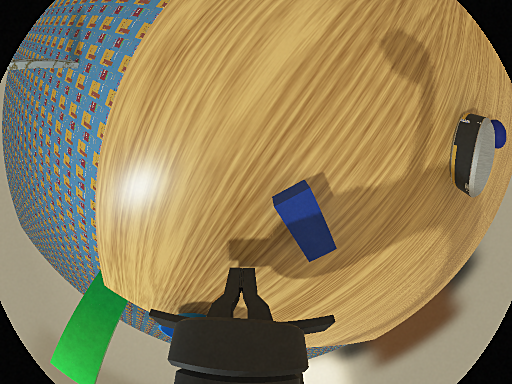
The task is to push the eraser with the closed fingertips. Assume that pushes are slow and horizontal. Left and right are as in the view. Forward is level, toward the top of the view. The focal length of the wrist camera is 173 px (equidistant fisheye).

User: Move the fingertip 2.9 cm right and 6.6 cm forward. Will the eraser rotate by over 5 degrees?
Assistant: Yes
